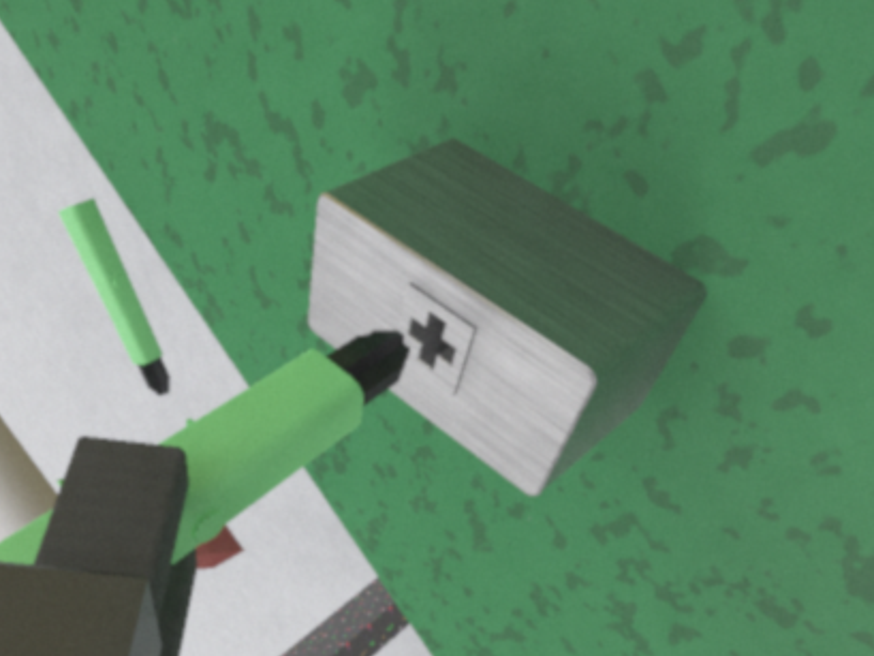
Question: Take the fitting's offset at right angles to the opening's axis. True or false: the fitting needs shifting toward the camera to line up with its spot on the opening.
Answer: False
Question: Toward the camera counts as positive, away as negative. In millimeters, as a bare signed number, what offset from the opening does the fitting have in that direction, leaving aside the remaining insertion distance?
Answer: 6
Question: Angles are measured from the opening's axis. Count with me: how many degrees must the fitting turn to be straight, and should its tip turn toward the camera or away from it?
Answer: 5 degrees, away from the camera.
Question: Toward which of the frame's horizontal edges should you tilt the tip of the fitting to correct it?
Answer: Toward the bottom edge
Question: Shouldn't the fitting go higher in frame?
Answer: No
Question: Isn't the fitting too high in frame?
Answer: Yes
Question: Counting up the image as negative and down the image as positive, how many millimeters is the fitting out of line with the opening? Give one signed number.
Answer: -3 mm
